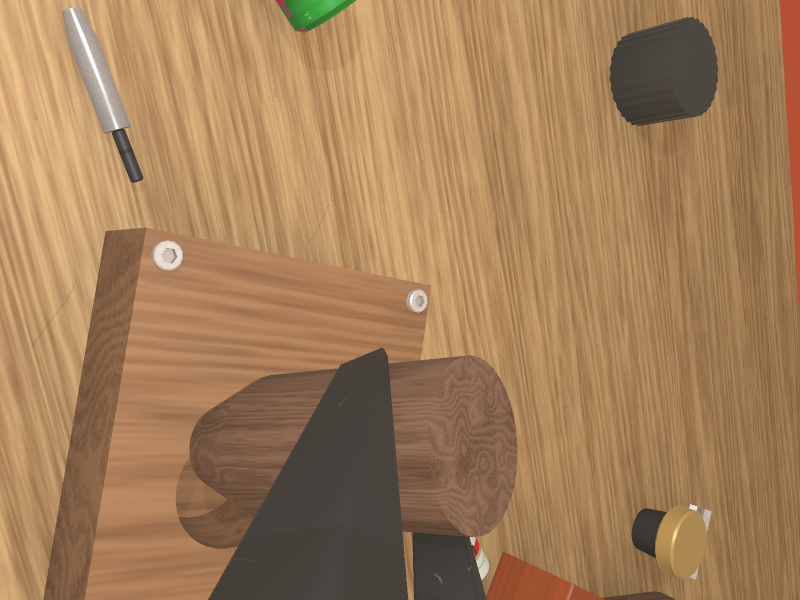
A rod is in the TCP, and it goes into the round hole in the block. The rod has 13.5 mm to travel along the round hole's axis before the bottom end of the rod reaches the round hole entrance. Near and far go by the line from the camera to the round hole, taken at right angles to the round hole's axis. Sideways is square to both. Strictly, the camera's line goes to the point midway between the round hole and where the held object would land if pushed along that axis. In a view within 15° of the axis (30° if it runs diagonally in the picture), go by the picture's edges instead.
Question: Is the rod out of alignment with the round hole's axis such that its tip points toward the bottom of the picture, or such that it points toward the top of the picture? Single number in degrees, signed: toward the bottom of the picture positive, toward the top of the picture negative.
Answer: 18
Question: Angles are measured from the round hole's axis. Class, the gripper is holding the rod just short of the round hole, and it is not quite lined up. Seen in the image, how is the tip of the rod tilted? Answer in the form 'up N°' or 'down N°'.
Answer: down 18°
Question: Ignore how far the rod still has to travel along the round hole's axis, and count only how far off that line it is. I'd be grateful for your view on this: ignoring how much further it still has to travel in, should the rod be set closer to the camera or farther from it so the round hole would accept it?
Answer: farther
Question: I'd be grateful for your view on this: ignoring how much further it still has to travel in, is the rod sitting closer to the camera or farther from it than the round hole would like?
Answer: closer
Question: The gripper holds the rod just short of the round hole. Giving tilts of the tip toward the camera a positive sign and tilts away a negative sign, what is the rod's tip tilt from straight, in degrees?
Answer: +7°
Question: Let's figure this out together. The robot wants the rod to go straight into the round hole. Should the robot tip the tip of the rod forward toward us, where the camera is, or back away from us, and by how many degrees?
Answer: Back away from us, 7 degrees.
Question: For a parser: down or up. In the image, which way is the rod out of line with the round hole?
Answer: up
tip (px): (222, 446)
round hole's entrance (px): (236, 486)
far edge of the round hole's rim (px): (280, 511)
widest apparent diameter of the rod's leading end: 82 px
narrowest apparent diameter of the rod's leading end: 63 px
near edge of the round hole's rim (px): (188, 458)
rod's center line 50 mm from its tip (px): (399, 444)
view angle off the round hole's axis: 31 deg
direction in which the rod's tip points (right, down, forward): [-0.80, 0.14, 0.58]
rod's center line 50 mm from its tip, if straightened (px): (346, 512)
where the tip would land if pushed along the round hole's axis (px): (199, 434)
